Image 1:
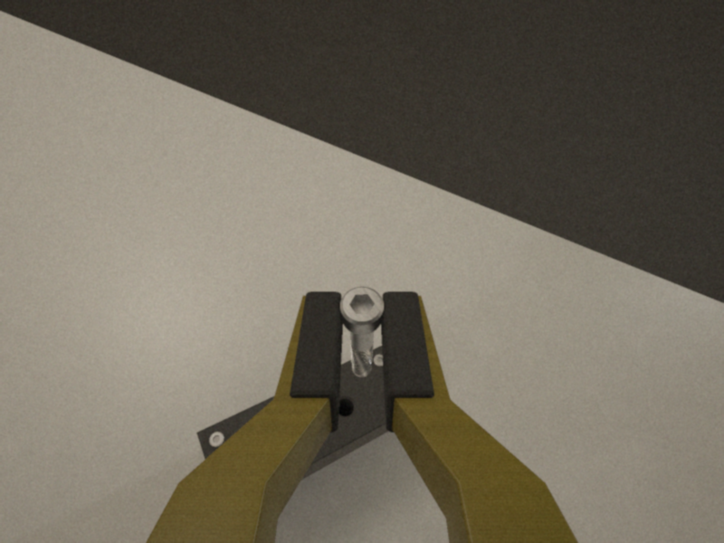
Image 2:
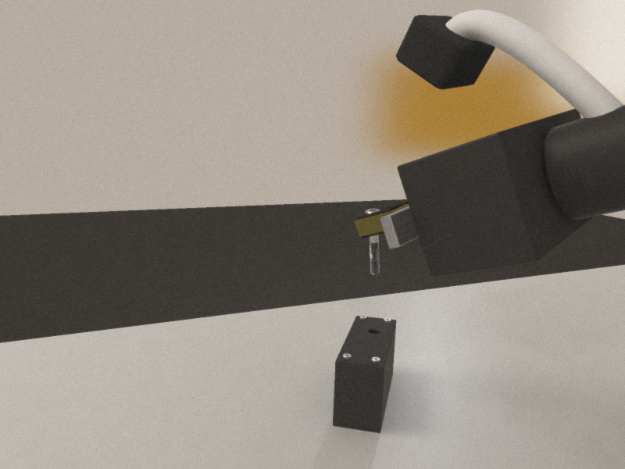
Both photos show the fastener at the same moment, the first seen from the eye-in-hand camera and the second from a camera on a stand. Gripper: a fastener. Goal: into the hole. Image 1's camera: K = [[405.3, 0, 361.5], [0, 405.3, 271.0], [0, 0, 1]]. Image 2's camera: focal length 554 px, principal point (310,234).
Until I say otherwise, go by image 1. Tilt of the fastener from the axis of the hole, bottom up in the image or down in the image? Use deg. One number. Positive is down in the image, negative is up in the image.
+0.7
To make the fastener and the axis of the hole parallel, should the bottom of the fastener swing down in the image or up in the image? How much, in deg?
0.7° up
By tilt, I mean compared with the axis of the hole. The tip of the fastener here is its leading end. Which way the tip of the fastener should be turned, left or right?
It should be turned to the left.
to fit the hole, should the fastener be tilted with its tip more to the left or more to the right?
left
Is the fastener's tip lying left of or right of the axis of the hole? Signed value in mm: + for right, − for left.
+1.3
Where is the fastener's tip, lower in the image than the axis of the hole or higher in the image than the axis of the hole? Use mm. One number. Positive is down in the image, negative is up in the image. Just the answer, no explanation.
-2.6
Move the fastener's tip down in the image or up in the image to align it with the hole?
down
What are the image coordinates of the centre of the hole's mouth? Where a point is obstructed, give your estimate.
(345,406)
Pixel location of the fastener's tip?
(362,367)
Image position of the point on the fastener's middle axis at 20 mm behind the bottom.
(362,341)
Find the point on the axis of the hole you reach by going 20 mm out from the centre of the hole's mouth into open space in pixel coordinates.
(351,392)
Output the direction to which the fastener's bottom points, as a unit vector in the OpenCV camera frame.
[0.00, 0.54, 0.84]
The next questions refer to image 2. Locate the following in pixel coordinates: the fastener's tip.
(375,272)
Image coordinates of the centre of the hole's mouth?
(374,331)
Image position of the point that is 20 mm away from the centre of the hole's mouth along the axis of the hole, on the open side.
(375,301)
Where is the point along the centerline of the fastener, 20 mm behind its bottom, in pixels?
(374,242)
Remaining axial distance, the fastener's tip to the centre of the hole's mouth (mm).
37.7 mm
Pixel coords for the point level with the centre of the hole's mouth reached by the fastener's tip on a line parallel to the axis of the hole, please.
(371,329)
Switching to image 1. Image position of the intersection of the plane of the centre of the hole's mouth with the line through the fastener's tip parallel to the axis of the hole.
(348,399)
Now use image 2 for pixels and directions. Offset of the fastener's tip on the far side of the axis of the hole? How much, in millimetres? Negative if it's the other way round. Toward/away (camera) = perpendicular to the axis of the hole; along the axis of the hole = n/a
+2.5
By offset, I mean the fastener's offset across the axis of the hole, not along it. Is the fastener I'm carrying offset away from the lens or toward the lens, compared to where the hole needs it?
It's offset away from the lens.
